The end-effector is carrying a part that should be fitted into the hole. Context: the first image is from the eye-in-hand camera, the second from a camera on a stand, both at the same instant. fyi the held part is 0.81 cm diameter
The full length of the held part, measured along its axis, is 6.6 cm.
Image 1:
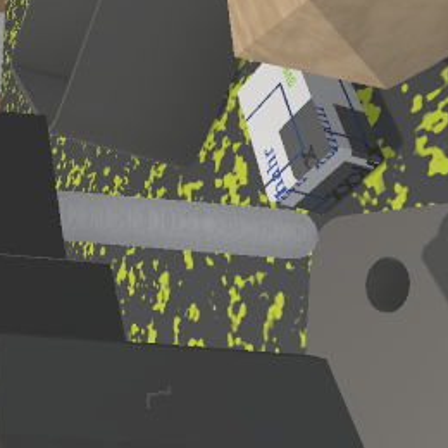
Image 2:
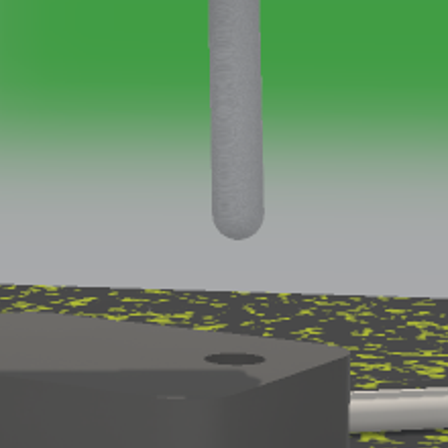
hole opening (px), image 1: (386, 284)
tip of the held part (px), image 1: (314, 236)
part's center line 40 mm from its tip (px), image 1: (77, 216)
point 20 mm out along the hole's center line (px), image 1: (287, 260)
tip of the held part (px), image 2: (238, 239)
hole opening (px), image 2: (234, 359)
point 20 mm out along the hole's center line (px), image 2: (235, 232)
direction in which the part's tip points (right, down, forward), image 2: [0.01, 0.98, -0.20]
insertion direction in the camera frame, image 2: [-0.01, 1.00, 0.00]
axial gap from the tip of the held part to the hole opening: 19.7 mm
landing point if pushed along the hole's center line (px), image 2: (237, 367)
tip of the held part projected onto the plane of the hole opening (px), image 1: (414, 261)
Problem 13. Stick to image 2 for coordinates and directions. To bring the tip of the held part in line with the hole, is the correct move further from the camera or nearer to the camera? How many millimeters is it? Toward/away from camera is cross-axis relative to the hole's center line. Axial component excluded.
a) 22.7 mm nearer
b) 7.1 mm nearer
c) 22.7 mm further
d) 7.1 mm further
d
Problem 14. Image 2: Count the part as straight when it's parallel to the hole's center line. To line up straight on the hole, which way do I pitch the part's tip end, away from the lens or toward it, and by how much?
Away from the lens, 12°
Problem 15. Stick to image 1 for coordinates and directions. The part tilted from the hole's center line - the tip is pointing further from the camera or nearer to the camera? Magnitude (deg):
nearer, 8°
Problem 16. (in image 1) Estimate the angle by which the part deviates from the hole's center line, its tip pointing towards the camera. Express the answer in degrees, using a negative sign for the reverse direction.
8
